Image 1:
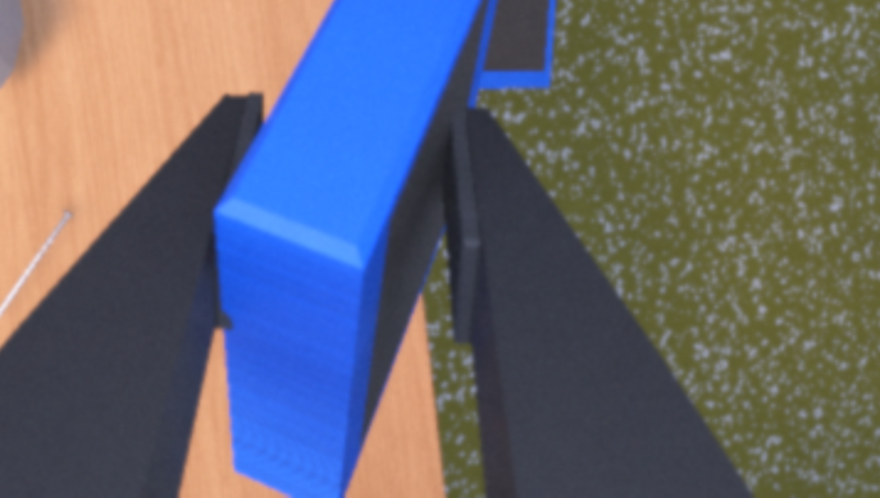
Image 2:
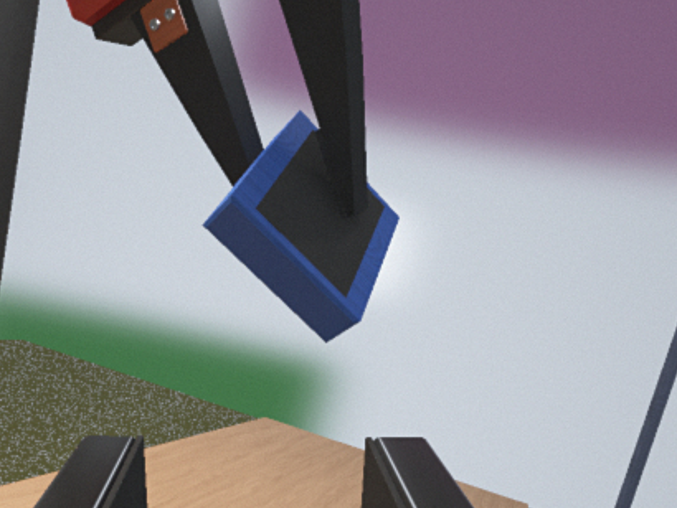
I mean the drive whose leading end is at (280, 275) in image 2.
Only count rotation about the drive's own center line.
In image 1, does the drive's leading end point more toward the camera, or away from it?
Away
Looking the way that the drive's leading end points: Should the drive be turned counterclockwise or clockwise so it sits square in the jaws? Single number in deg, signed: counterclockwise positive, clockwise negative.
18.9
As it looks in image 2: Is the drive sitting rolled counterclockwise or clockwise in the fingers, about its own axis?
Counterclockwise
